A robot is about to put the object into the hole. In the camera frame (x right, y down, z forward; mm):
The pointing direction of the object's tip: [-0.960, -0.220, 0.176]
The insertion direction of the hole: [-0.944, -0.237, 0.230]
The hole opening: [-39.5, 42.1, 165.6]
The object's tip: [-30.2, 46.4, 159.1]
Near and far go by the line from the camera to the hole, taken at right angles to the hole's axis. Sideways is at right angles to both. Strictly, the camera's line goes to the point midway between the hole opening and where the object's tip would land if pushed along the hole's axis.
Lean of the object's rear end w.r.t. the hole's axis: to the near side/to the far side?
Far side
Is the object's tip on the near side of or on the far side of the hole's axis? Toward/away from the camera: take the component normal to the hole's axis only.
Near side
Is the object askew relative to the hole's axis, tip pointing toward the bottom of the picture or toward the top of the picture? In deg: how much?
Down, 2 deg
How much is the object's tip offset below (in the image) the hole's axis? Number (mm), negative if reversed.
+3.1
